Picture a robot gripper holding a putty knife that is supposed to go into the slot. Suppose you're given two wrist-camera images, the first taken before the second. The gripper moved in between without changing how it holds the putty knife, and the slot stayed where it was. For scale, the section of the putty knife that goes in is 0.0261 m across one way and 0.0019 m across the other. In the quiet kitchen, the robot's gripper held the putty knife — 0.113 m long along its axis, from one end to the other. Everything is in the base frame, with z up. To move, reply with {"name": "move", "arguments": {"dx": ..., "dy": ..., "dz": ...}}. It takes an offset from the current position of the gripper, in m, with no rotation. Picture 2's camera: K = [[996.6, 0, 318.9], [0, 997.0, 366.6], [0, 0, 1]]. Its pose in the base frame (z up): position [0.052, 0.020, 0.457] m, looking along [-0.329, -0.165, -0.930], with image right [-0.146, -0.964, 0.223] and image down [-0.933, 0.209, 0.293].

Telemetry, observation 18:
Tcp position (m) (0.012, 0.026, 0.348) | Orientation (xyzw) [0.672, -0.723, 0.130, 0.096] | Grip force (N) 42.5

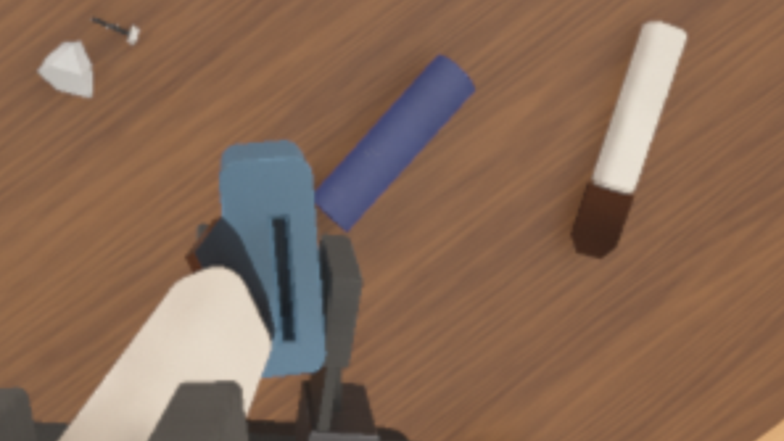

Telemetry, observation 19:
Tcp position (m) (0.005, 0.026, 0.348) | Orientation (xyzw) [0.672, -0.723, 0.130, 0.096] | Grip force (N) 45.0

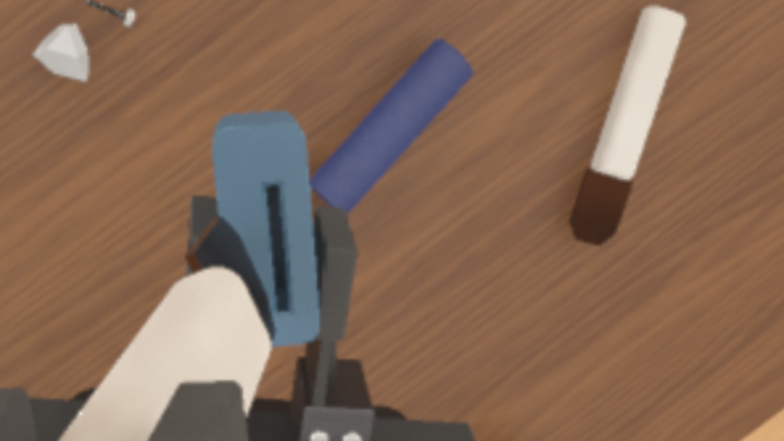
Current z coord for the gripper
0.348 m
